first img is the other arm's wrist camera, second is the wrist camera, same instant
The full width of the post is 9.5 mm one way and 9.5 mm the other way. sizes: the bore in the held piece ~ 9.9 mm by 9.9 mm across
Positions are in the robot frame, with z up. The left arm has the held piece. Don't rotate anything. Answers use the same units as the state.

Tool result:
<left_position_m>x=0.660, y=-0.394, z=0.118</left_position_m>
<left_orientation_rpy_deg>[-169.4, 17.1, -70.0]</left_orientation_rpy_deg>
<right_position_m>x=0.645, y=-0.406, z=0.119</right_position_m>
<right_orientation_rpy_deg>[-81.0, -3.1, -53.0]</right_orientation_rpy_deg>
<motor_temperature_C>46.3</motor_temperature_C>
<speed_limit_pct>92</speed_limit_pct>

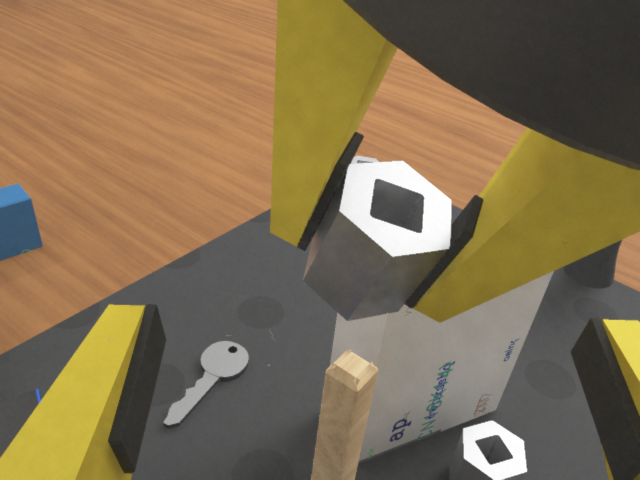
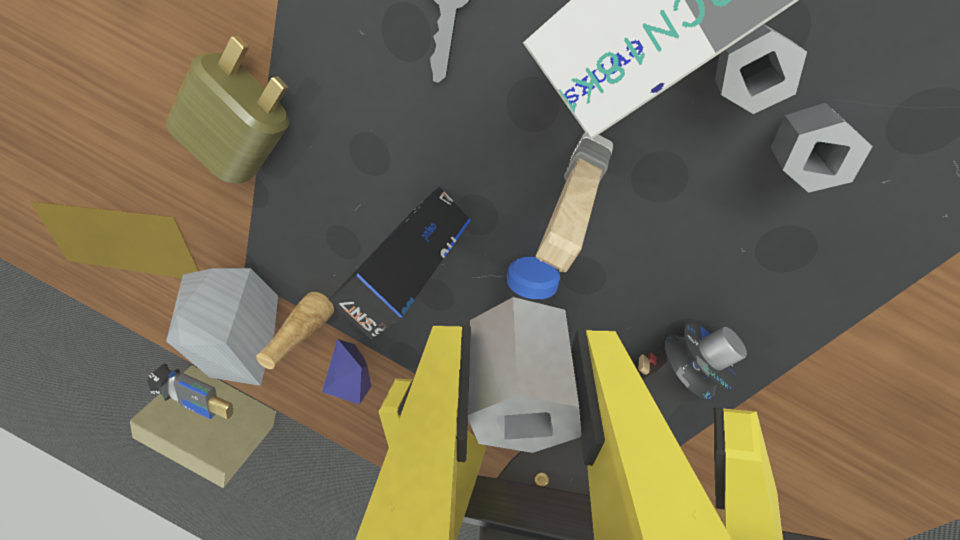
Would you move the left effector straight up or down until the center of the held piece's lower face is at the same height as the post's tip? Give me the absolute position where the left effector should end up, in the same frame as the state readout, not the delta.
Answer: x=0.660, y=-0.394, z=0.089

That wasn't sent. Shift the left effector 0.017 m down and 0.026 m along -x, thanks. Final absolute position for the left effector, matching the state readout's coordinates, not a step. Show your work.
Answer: Now at x=0.660, y=-0.394, z=0.118
Move by x=-0.026, y=0.000, z=-0.017
x: 0.660 - 0.026 = 0.634
y: -0.394 + 0.000 = -0.394
z: 0.118 - 0.017 = 0.101
Answer: x=0.634, y=-0.394, z=0.101
